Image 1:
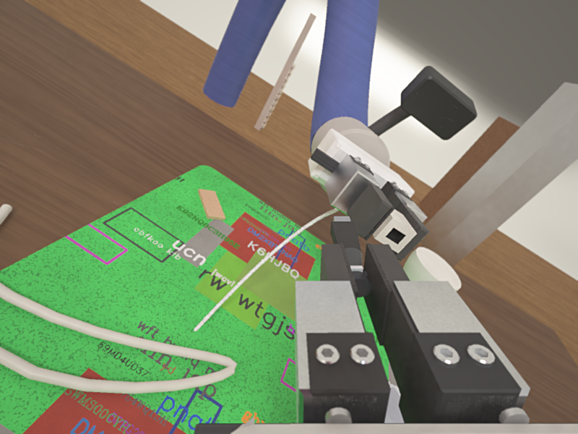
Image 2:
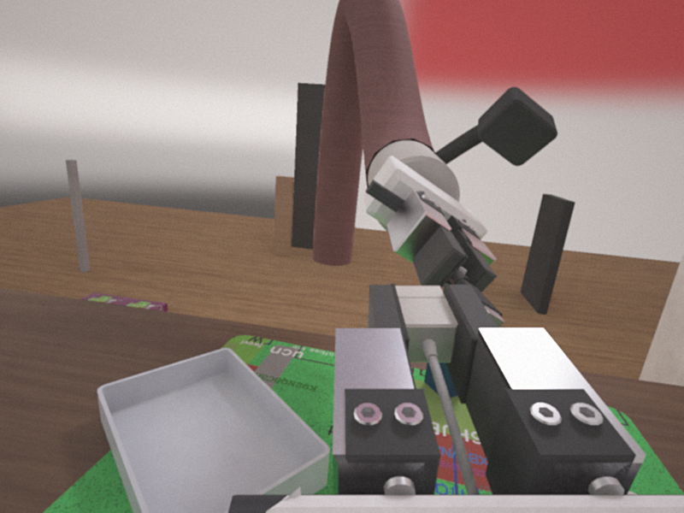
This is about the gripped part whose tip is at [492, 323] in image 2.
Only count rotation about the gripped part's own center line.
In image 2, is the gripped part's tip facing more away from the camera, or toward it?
toward
